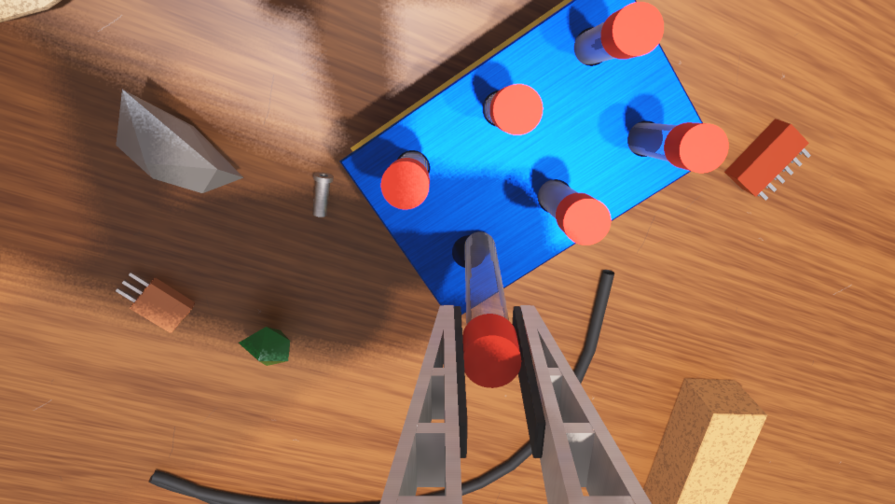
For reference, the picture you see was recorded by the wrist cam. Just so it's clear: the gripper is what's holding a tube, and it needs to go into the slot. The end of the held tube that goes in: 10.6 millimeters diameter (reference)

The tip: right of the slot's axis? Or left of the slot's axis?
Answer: Right
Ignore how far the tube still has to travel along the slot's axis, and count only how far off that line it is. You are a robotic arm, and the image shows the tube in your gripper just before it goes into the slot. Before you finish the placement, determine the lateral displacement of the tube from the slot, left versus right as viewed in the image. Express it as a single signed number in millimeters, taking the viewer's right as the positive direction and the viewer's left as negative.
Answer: +3.7 mm
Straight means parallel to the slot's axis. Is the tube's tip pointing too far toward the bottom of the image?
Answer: No
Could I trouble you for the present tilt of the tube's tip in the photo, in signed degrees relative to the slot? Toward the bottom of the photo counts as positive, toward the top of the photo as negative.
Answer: -5°
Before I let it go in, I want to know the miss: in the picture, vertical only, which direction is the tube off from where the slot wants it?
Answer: Up
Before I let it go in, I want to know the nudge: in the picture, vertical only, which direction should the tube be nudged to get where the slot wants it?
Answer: Down
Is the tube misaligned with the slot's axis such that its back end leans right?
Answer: No
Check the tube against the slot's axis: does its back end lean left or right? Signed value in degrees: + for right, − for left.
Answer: -2
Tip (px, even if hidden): (479,245)
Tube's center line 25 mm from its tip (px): (482,270)
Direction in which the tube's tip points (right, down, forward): [0.03, -0.31, 0.95]
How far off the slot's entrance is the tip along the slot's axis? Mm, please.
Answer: Unclear from nearly end-on: probably 0 to 16 mm. A side view would help.
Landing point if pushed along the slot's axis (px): (479,244)
